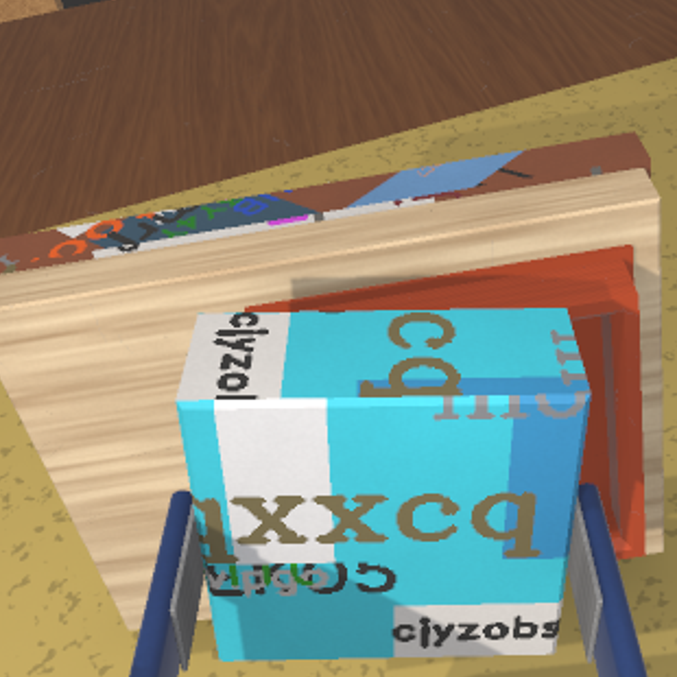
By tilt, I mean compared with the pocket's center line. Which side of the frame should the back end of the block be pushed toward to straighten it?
Right
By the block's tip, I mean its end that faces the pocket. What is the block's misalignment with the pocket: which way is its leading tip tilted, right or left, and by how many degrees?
Right, 2 degrees
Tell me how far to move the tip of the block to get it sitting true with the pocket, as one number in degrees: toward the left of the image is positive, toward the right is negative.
2°
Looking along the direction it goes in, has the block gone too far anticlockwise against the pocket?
No
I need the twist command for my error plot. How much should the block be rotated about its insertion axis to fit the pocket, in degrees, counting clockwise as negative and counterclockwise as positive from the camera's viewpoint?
9°
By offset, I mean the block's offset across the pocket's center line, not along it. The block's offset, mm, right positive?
-14.8 mm
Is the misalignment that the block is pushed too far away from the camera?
No
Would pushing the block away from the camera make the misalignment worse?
No
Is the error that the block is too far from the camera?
No
